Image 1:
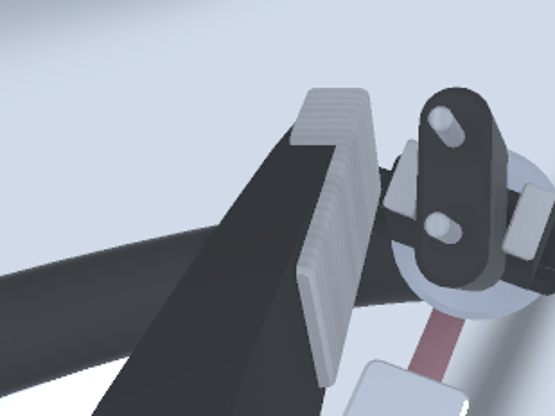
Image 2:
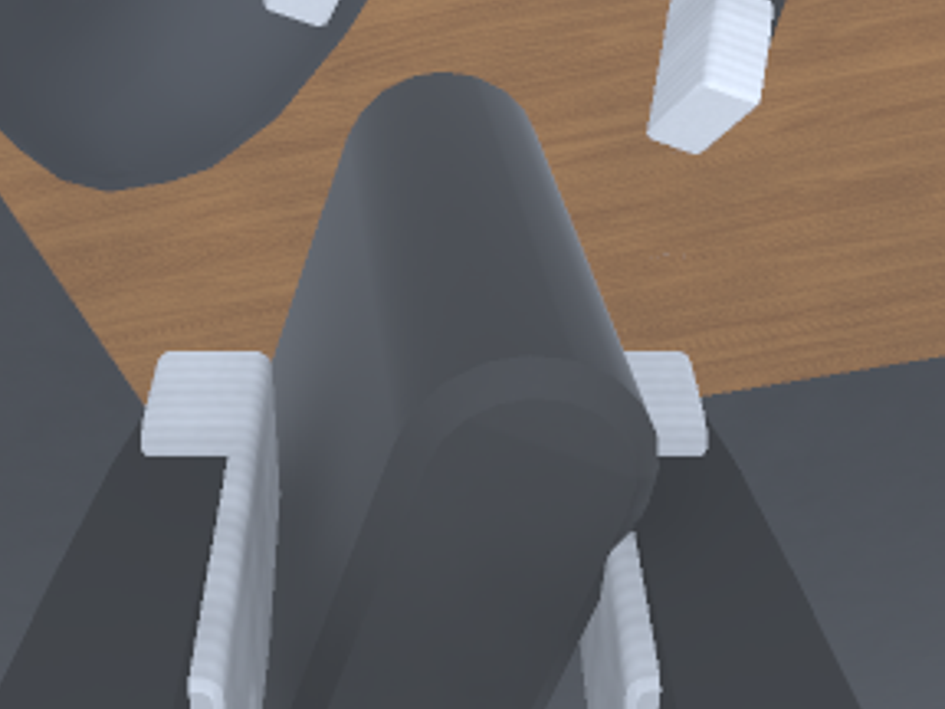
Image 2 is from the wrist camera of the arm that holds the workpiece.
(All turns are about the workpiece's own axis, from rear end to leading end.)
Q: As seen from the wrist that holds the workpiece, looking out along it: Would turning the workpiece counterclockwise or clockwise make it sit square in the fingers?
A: counterclockwise

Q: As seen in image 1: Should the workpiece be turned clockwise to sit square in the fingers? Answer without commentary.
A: yes

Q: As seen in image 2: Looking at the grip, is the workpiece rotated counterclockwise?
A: no

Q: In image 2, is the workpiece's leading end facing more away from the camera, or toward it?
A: away
